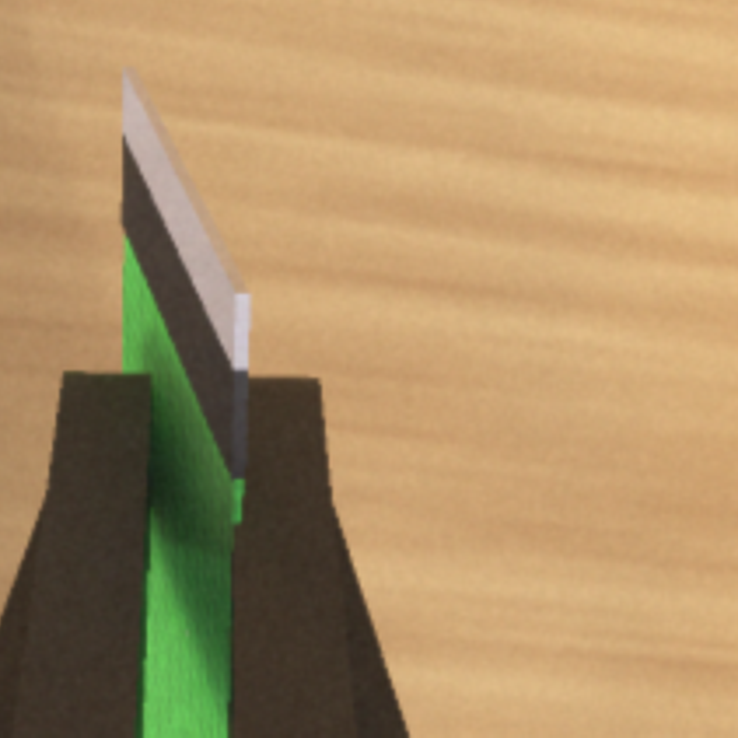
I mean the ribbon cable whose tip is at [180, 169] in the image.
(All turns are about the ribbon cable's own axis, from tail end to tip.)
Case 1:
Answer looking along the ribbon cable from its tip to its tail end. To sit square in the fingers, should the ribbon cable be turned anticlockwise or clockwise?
Clockwise
